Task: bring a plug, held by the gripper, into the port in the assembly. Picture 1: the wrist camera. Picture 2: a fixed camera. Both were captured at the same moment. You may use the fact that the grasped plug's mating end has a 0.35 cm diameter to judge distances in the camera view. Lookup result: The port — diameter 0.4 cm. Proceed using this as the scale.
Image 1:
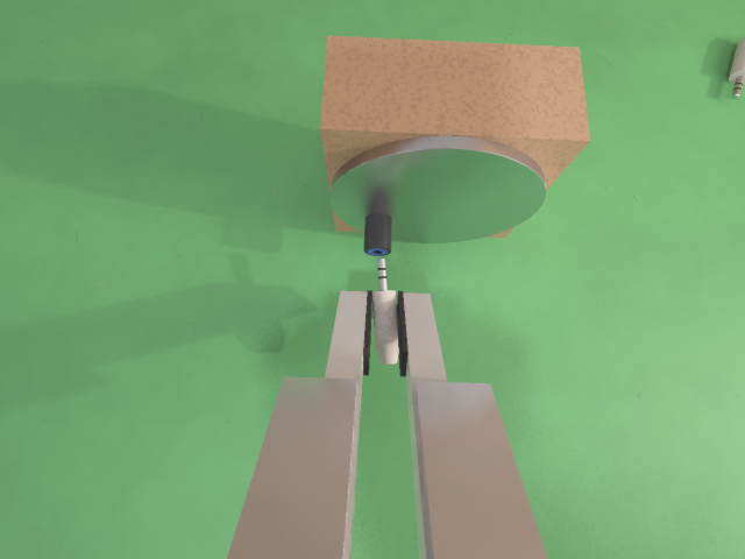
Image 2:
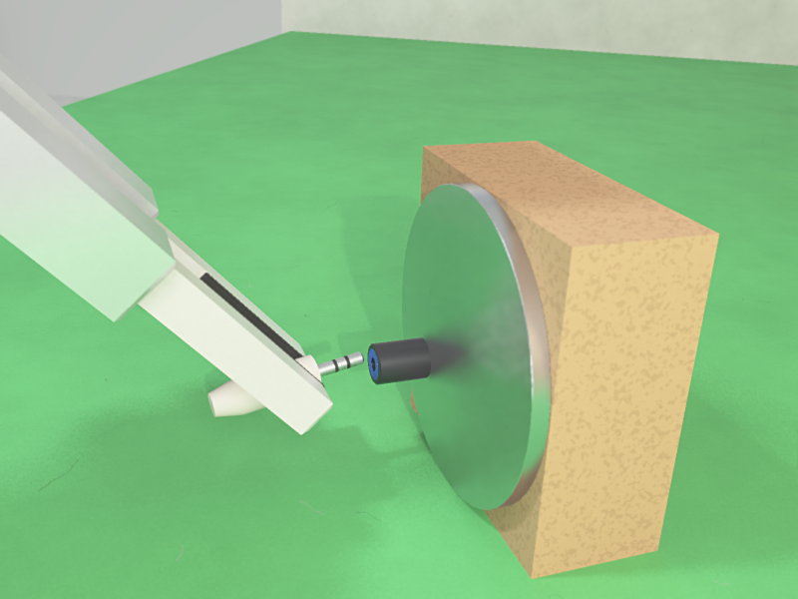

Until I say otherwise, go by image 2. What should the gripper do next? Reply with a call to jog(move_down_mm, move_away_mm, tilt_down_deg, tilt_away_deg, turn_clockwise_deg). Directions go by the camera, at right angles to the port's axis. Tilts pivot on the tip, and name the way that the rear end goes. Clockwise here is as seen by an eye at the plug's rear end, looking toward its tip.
jog(2.4, 2.9, -10, 2, 0)
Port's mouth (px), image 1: (377, 252)
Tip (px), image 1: (380, 258)
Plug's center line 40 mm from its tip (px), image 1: (388, 357)
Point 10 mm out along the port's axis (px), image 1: (376, 274)
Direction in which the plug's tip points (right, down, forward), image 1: [-0.07, -0.99, 0.13]
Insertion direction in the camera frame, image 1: [0.03, -0.96, 0.27]
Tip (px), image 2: (362, 357)
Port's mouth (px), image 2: (373, 364)
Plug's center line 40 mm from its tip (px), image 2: (221, 402)
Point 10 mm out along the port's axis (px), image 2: (338, 368)
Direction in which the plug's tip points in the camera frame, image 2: [0.90, -0.27, 0.35]
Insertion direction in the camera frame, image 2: [0.94, -0.10, 0.32]
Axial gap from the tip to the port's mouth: 3.8 mm
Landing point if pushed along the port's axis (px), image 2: (375, 355)
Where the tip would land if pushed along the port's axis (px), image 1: (381, 249)
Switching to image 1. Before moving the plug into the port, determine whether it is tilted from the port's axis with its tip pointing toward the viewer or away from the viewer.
Toward
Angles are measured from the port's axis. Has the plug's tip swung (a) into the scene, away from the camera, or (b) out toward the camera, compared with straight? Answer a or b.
b
